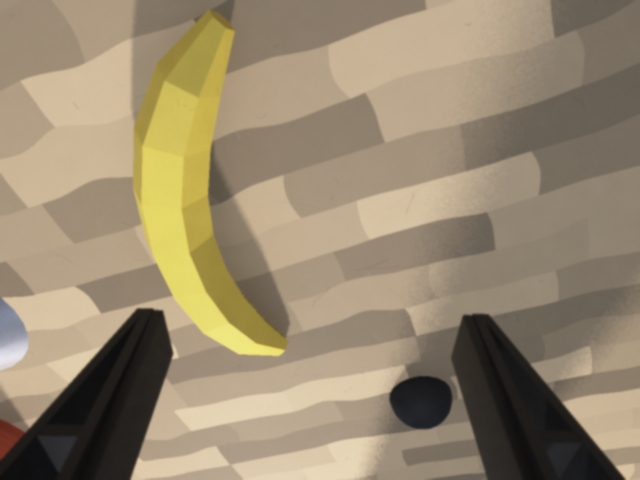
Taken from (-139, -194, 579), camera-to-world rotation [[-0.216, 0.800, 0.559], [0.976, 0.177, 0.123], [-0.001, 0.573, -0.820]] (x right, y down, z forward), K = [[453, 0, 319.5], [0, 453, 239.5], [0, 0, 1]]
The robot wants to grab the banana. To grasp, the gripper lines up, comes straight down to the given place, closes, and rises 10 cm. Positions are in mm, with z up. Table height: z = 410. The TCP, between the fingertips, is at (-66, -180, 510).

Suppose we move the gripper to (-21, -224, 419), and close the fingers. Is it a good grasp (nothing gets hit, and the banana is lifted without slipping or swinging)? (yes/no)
yes

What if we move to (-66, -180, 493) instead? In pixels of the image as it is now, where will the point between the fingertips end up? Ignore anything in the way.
(314, 284)

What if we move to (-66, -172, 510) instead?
(349, 339)

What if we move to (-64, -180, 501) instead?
(311, 315)

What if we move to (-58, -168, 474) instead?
(349, 269)
